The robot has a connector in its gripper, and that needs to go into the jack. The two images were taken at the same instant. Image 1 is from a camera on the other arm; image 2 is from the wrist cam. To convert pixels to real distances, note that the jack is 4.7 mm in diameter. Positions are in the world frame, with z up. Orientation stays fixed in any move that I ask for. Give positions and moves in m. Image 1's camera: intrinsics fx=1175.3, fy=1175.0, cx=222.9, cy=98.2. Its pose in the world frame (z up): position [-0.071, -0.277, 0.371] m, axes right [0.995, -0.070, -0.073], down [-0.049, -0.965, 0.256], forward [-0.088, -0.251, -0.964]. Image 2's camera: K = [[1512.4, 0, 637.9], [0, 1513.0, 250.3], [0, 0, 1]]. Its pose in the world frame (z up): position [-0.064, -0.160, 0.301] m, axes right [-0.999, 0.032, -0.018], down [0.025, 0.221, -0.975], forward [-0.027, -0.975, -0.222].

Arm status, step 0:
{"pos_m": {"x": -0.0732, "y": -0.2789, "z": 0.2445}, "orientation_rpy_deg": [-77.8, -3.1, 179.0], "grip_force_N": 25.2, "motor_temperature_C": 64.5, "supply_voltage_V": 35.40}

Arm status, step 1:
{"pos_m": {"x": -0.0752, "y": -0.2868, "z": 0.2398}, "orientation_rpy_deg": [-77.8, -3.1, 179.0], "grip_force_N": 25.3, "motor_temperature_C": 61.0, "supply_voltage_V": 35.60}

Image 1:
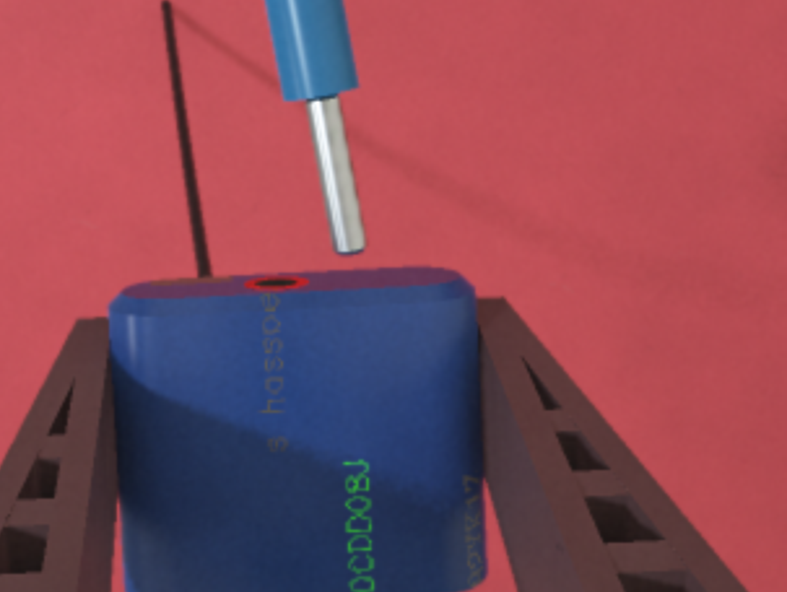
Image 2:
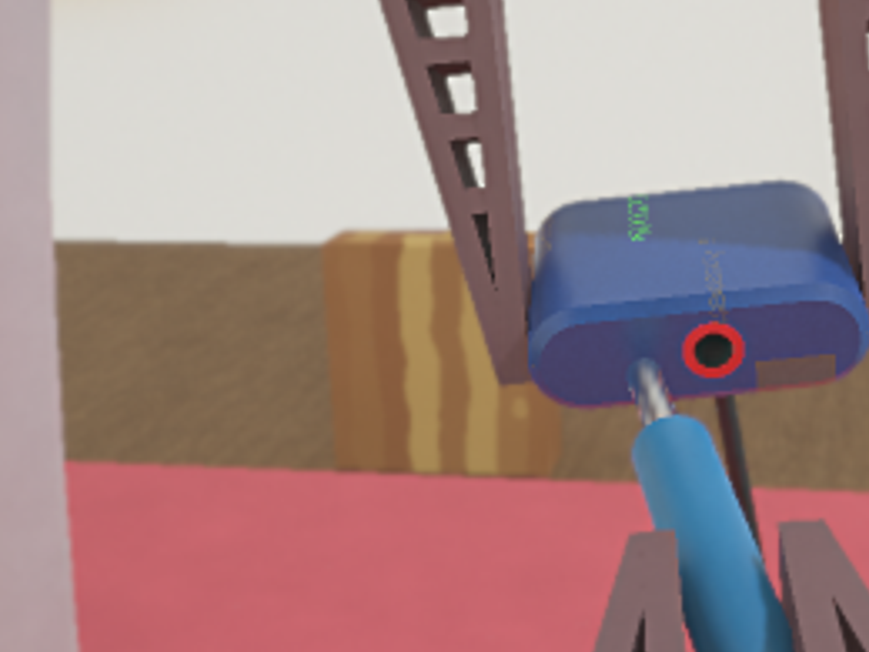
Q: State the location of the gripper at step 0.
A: {"x": -0.0732, "y": -0.2789, "z": 0.2445}
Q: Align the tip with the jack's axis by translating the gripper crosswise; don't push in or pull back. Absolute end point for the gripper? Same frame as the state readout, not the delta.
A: {"x": -0.0837, "y": -0.2866, "z": 0.2406}
